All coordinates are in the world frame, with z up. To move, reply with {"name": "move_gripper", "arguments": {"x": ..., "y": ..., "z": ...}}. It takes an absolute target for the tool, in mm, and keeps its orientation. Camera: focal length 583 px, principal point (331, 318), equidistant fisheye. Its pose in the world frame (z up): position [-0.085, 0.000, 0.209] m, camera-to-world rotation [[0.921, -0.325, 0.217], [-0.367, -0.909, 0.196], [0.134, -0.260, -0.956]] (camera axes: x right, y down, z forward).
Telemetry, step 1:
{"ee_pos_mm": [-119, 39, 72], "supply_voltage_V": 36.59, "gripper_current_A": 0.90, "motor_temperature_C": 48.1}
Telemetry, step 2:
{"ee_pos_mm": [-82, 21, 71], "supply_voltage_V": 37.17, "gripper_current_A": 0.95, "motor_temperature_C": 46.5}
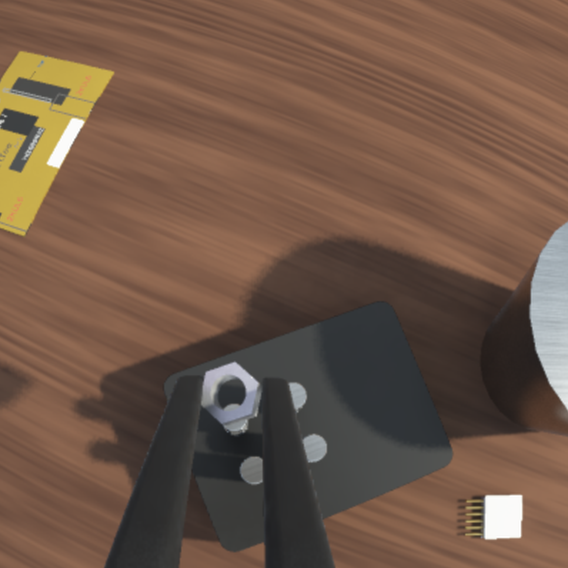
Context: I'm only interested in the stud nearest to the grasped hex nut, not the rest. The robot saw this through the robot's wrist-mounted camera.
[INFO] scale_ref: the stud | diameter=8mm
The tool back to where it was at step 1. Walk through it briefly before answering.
Now at [-82, 21, 71]
Move by [-37, 18, 1]
x: -82 - 37 = -119
y: 21 + 18 = 39
z: 71 + 1 = 72
Answer: {"name": "move_gripper", "arguments": {"x": -119, "y": 39, "z": 72}}
